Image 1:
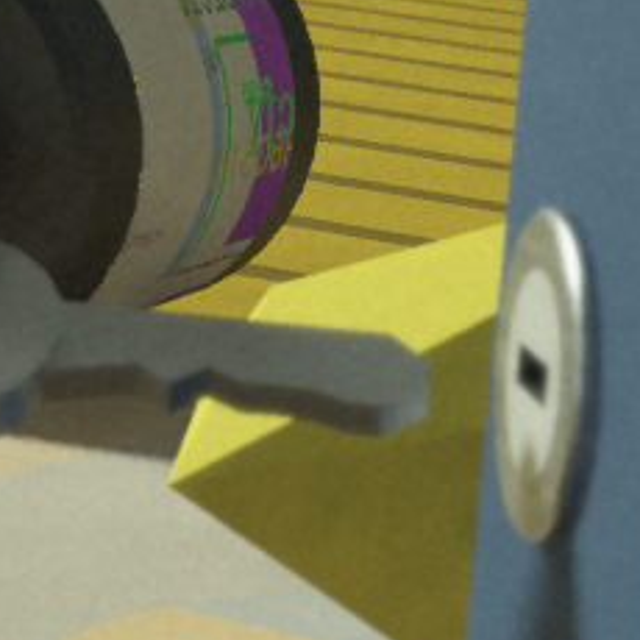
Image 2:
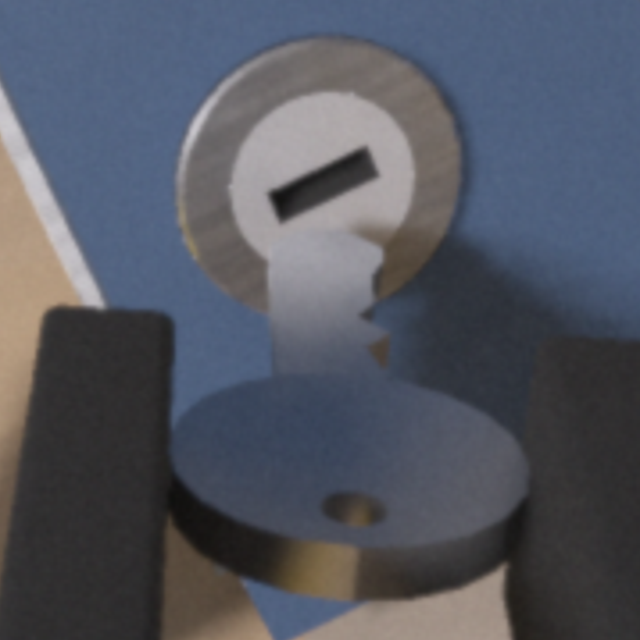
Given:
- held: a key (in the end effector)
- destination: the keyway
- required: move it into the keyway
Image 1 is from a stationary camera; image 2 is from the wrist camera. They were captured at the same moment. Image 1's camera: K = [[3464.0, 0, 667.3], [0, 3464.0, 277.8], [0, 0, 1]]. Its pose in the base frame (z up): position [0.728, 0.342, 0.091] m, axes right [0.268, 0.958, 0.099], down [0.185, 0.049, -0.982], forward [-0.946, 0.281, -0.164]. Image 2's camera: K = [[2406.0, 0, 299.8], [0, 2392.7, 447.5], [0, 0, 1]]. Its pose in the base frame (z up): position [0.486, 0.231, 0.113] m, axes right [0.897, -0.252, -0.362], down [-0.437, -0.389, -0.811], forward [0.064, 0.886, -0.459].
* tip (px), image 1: (429, 390)
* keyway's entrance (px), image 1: (532, 375)
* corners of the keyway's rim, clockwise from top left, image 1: (520, 341), (549, 367), (545, 410), (516, 382)
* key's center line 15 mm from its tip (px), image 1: (205, 368)
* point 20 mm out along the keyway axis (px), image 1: (235, 362)
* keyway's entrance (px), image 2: (323, 184)
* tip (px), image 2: (325, 245)
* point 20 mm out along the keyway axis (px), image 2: (400, 269)
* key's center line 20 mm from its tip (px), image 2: (336, 366)
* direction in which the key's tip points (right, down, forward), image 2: [-0.03, -0.48, 0.88]
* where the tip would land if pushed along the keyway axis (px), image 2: (303, 219)
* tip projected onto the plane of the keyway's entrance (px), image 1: (522, 394)
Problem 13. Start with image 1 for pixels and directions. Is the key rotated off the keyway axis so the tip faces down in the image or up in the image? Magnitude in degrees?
3.2° down
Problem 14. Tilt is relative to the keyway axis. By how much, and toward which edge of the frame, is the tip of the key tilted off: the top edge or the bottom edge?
3.2° toward the bottom edge
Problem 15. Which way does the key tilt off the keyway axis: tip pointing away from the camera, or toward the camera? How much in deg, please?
13.5° toward
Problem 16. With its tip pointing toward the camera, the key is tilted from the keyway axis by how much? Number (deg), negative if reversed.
+13.5
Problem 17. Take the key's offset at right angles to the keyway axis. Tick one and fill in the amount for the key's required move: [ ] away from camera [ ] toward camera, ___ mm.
Toward camera, 3 mm
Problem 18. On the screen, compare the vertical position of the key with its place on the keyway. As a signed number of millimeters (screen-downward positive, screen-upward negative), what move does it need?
-1 mm
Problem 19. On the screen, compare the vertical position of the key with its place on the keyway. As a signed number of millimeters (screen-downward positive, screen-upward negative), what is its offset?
+1 mm
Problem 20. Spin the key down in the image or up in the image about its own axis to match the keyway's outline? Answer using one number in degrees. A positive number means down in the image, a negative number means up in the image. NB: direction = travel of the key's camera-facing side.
-26.0
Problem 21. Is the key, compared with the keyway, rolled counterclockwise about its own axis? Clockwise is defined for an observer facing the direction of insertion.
no
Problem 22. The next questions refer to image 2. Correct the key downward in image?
No
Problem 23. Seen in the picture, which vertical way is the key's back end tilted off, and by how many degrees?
Down, 4.8°
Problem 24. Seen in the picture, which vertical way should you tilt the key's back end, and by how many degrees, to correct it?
Up, 4.8°
